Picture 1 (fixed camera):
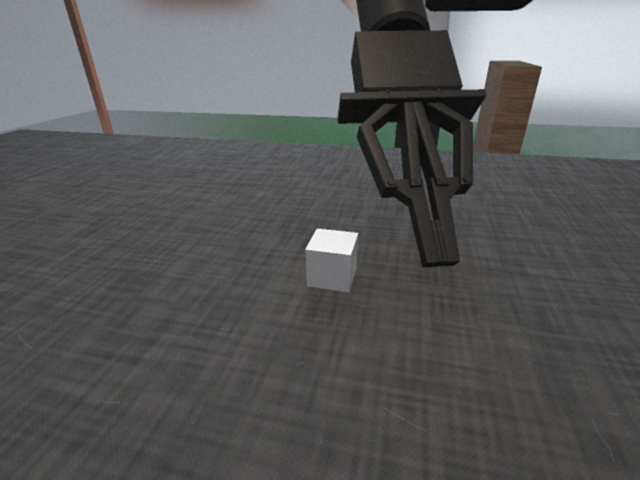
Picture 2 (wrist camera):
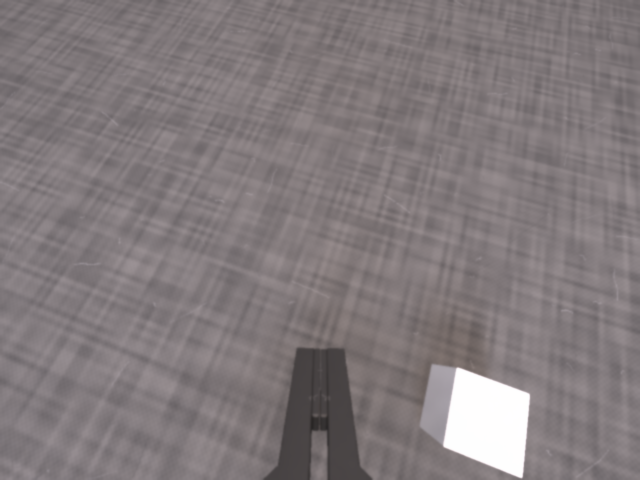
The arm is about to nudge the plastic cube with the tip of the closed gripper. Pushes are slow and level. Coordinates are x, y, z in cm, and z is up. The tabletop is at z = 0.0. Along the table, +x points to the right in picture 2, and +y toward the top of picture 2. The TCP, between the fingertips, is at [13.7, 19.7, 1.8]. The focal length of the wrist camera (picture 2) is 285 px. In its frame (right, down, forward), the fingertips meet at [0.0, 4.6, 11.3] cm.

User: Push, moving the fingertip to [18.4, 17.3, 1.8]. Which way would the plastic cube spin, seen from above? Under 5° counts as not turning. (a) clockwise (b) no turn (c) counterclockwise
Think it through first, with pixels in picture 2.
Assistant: The push goes from [320, 355] to [449, 426].
In picture 2, it goes mostly right.
The center of mass is at [469, 411]. Projected to the push's height, it's at [476, 414].
The push's line passes below the center of mass.
Pushing right, below the center of mass, turns it counterclockwise.
Answer: c

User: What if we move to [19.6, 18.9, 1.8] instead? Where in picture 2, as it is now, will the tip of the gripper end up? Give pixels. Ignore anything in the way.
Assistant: [472, 379]

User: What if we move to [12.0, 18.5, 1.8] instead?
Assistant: [276, 391]
